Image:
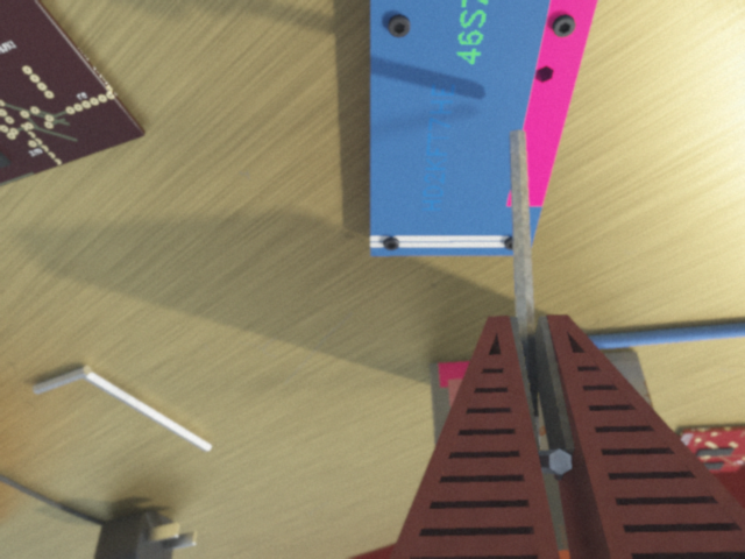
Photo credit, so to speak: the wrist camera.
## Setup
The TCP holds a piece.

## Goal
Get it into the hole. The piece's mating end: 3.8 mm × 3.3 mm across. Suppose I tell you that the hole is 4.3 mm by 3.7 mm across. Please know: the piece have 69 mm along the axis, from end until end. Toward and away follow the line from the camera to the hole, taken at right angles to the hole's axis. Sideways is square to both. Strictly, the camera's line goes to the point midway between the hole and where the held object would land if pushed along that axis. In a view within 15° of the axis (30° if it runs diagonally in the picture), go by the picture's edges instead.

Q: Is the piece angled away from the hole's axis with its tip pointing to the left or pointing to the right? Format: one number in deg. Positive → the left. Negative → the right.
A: -10

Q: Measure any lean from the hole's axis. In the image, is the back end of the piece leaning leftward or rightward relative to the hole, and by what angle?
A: Leftward, 10°

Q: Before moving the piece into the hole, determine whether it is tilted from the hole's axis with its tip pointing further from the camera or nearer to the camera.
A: nearer

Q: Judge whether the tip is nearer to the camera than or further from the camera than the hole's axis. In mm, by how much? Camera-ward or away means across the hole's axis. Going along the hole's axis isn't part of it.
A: further, 7.0 mm

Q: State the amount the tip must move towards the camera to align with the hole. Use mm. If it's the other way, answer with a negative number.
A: +7.0
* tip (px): (516, 132)
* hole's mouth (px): (544, 74)
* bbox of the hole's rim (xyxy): [534, 65, 554, 82]
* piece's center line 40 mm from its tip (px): (524, 317)
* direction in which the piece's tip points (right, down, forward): [0.01, -0.97, 0.26]
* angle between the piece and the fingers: 25°
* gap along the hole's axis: 7.0 mm
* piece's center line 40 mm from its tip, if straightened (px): (549, 277)
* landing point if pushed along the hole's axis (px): (512, 112)
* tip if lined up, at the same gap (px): (550, 94)
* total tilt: 25°
